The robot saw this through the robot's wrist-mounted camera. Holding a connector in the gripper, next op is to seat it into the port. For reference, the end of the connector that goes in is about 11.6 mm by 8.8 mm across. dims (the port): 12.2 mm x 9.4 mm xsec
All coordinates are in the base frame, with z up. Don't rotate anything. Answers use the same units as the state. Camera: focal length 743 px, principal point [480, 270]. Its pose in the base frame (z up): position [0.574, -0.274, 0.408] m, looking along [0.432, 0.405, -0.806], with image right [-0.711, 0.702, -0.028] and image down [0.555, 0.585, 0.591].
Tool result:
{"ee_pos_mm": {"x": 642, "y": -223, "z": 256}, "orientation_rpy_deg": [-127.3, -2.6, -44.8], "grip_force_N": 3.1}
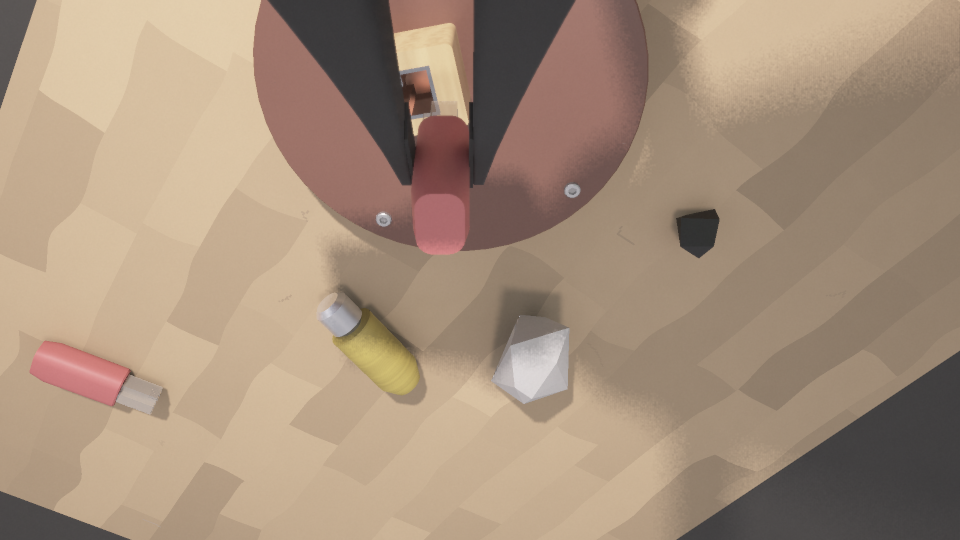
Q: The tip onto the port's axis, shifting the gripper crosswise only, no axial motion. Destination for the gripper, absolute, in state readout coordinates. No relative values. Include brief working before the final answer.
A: Now at {"x": 642, "y": -223, "z": 256}
Move by {"x": 5, "y": -7, "z": 0}
x: 642 + 5 = 647
y: -223 - 7 = -230
z: 256 + 0 = 256
Final answer: {"x": 647, "y": -230, "z": 256}
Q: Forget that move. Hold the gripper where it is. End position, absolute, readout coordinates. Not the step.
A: {"x": 642, "y": -223, "z": 256}
